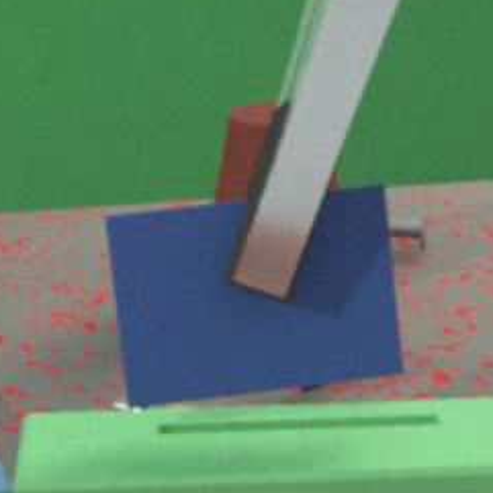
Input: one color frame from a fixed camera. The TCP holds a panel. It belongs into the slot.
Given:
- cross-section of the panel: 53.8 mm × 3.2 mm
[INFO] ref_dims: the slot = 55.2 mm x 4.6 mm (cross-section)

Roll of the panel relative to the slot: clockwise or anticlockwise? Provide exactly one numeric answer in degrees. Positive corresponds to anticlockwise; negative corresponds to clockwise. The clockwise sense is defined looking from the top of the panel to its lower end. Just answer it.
3.0
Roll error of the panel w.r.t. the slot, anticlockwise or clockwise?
Anticlockwise
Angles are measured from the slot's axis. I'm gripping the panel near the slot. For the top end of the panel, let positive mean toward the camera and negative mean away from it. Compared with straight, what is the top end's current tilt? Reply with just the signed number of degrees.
-15.4
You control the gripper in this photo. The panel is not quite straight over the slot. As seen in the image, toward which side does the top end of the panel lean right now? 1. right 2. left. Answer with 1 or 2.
2
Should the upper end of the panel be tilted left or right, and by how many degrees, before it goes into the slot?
Right, 6.4 degrees
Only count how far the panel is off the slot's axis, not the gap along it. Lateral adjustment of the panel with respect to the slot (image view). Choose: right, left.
Right
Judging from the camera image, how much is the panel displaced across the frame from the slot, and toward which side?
6.4 mm toward the left
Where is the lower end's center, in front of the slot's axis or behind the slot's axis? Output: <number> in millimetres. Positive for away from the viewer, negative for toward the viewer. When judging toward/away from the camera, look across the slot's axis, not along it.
-1.2
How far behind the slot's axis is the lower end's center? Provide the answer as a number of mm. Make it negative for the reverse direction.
-1.2
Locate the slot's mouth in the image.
(299, 424)
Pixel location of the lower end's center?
(266, 390)
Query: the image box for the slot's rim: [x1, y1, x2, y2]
[157, 414, 440, 434]
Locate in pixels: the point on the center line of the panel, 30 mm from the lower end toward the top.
(249, 236)
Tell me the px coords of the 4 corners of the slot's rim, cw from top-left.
(157, 424), (436, 414), (440, 424), (158, 434)
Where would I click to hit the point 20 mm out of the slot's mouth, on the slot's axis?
(299, 329)
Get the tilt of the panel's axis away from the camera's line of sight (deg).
81.6°
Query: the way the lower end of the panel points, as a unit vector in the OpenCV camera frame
[0.11, 0.99, 0.11]
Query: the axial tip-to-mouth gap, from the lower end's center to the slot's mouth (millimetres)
7.7 mm
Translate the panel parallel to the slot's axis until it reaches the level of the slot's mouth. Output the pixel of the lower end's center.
(266, 426)
